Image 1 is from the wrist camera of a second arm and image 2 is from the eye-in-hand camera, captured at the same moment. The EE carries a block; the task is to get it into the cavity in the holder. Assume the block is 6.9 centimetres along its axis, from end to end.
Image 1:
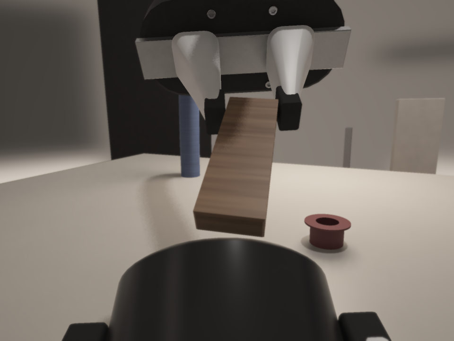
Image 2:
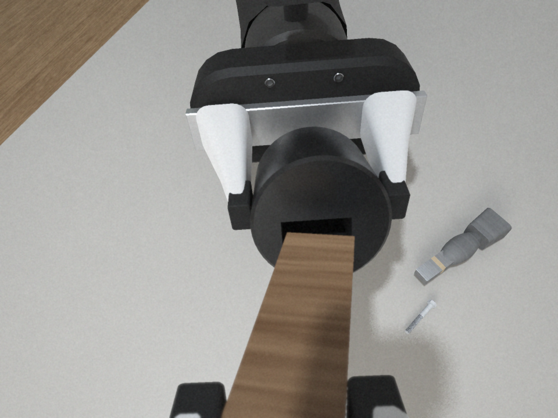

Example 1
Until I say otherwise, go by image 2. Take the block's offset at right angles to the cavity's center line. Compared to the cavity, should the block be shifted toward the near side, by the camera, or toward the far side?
Toward the far side, 7.5 mm.
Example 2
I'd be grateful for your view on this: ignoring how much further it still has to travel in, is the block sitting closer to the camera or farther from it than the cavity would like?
closer
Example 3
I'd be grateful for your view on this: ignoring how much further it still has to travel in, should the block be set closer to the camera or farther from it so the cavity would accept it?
farther
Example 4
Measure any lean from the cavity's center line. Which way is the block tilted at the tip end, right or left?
Right
